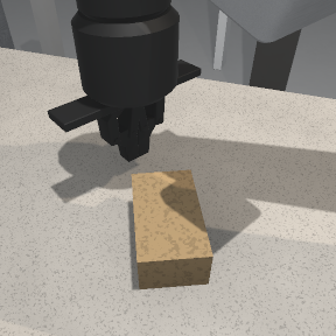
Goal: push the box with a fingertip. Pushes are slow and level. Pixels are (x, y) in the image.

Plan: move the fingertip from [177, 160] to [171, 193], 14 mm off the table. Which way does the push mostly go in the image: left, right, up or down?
down

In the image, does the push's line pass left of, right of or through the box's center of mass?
Through it

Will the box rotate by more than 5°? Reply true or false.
false
